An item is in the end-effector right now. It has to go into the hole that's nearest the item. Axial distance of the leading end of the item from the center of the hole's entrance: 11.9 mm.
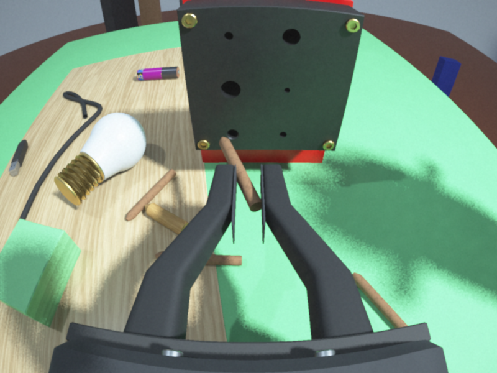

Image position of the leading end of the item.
(222, 138)
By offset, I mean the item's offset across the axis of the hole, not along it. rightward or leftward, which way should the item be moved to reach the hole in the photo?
rightward
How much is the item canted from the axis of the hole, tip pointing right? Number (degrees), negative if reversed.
-19.7
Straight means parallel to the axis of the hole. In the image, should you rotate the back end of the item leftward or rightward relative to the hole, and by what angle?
Leftward, 19.7°
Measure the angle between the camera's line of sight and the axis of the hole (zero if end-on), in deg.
37.0
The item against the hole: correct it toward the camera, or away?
away
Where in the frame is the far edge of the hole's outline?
(232, 138)
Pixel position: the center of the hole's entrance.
(232, 134)
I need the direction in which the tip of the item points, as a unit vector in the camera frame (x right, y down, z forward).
[-0.34, -0.67, 0.65]
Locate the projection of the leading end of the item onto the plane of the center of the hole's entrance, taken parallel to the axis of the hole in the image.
(224, 125)
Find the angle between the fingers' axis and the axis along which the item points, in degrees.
20.1
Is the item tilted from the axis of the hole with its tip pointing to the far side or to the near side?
Far side
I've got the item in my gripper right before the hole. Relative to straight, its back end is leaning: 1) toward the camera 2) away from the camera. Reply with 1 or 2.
1
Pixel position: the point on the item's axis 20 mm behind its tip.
(234, 163)
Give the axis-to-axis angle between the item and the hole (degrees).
20.1
